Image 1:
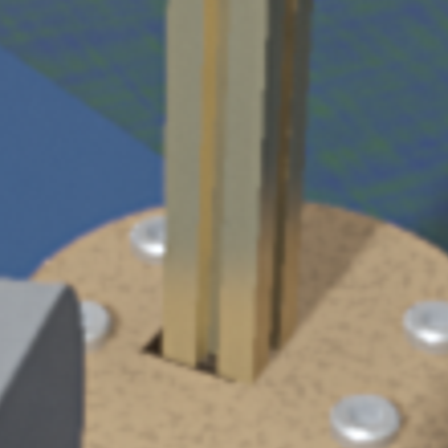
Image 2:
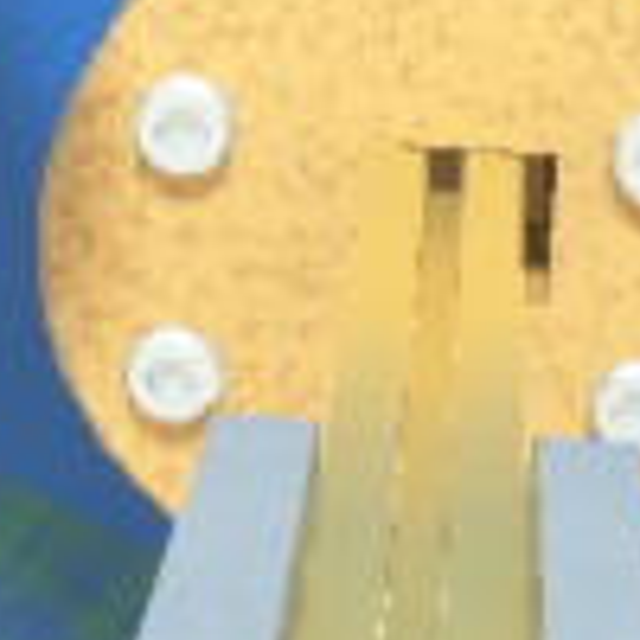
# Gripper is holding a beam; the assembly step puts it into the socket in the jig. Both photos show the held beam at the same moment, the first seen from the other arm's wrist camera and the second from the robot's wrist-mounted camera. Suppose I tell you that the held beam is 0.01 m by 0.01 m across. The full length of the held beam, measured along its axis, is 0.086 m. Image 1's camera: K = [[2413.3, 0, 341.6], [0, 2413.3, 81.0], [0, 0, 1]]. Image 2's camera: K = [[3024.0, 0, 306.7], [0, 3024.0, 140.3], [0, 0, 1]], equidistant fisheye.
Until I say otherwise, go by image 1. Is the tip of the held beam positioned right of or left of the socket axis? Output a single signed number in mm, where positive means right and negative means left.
1.8
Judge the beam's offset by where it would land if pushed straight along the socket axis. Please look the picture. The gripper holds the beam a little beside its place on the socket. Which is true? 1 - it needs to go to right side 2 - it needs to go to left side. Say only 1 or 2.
2
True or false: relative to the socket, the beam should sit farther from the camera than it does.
True
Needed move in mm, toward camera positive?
-1.1 mm
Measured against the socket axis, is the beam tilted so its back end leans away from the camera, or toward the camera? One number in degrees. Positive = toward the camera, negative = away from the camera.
0
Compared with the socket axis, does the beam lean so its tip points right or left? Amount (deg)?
0 degrees
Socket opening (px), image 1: (212, 338)
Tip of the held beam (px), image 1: (229, 344)
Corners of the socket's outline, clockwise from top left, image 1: (190, 295), (283, 326), (235, 383), (139, 351)
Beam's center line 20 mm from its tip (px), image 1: (235, 177)
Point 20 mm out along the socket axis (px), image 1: (217, 172)
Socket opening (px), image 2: (471, 226)
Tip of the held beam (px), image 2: (441, 222)
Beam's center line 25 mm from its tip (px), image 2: (432, 347)
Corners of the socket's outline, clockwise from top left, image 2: (396, 144), (558, 155), (545, 308), (386, 297)
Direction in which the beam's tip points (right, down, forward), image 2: [0.06, -0.27, 0.96]
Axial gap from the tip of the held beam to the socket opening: 0.1 mm
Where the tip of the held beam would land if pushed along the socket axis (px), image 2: (441, 222)
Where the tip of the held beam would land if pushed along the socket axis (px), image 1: (229, 345)
